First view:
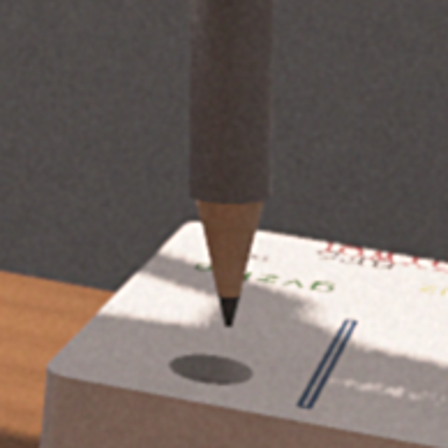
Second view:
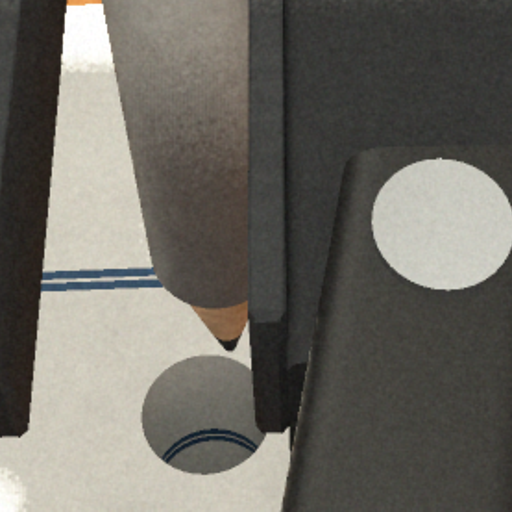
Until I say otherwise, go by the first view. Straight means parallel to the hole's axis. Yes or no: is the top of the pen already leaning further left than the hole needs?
yes

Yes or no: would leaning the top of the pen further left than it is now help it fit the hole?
no

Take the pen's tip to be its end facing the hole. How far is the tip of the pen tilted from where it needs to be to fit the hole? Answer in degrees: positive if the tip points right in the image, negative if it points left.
+6°

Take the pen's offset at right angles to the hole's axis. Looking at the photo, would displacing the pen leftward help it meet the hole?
Yes

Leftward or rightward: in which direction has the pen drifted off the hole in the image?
Rightward

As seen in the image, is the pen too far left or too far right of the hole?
Too far right

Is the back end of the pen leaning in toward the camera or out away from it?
away

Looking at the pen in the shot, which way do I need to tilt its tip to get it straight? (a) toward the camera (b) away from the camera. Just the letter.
b

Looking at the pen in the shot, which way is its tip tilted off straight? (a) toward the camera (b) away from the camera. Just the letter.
a

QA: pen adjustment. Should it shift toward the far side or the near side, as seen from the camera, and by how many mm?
Far side, 2.2 mm

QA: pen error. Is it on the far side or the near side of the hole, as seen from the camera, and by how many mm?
Near side, 2.2 mm
